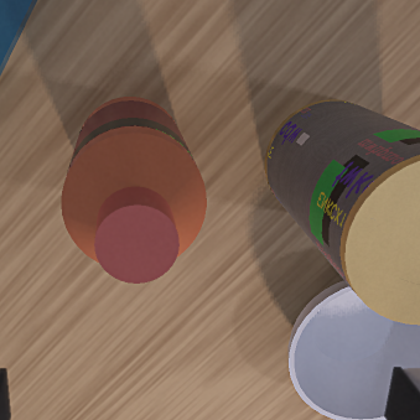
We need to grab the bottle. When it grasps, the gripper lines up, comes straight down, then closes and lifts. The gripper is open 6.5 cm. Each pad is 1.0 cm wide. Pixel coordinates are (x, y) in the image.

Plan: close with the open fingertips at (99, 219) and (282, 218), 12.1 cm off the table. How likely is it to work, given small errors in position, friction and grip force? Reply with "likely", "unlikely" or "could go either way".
could go either way
